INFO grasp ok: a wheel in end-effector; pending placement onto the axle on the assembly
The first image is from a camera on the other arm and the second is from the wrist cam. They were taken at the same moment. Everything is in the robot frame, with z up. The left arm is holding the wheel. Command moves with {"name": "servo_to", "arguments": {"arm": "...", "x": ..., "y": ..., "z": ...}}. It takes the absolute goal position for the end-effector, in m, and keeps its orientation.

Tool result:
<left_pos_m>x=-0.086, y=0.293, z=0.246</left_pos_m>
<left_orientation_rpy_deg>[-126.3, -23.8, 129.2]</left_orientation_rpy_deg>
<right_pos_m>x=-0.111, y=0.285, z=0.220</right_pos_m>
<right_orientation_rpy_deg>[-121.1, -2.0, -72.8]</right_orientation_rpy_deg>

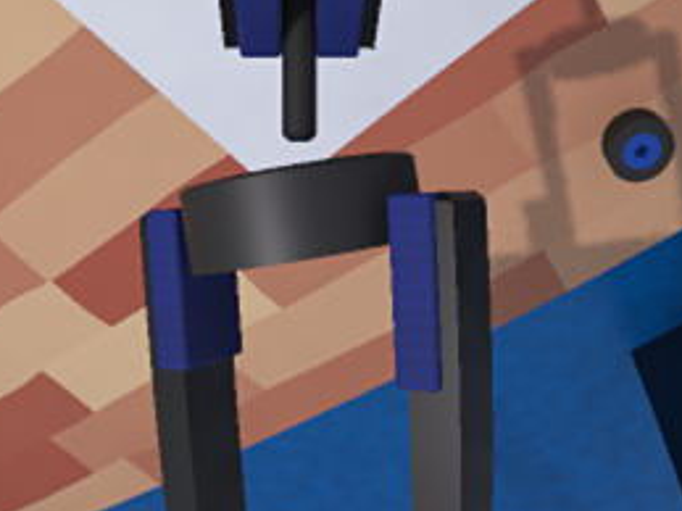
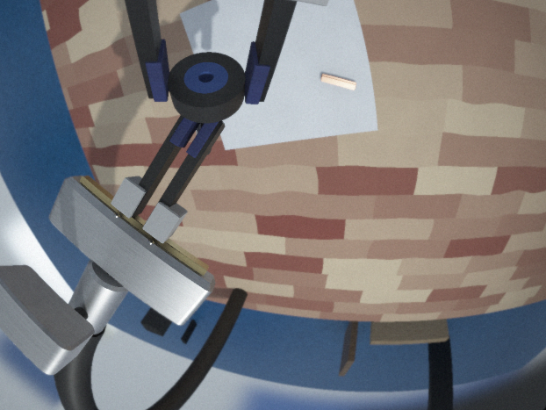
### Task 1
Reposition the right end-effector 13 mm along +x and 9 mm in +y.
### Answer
{"name": "servo_to", "arguments": {"arm": "right", "x": -0.098, "y": 0.294, "z": 0.220}}
